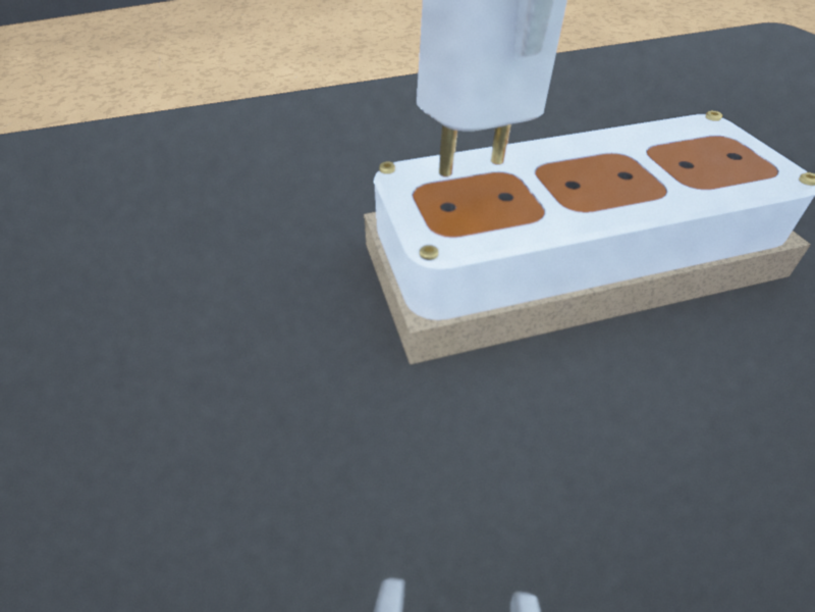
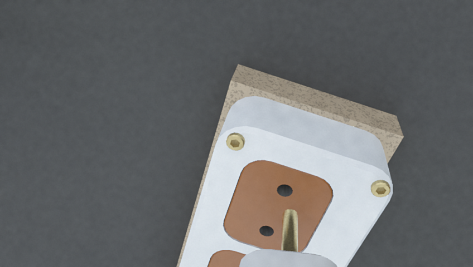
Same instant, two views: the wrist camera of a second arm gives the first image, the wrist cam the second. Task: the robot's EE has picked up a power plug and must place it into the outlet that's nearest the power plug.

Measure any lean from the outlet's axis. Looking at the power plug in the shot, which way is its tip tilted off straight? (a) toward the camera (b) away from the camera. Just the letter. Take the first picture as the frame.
a

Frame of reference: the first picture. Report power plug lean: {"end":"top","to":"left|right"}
{"end":"top","to":"right"}

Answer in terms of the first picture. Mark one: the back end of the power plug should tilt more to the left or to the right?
left

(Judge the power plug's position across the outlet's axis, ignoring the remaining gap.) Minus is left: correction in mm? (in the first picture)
2.7 mm

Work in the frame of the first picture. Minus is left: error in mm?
-2.7 mm

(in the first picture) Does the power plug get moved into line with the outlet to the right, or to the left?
right

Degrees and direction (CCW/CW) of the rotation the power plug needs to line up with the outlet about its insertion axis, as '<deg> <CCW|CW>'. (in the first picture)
13 CW

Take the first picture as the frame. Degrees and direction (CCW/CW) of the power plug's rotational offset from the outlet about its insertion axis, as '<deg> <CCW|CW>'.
13 CCW

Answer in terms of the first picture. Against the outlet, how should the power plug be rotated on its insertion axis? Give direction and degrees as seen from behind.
Clockwise 13°

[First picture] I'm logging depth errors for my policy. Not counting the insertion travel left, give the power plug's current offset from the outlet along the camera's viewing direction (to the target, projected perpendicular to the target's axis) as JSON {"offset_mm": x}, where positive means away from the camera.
{"offset_mm": 3.5}

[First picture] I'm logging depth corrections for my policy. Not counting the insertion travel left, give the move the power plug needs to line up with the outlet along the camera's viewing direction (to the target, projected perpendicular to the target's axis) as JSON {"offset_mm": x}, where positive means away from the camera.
{"offset_mm": -3.5}

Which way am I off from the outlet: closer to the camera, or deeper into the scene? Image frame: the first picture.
Deeper into the scene.
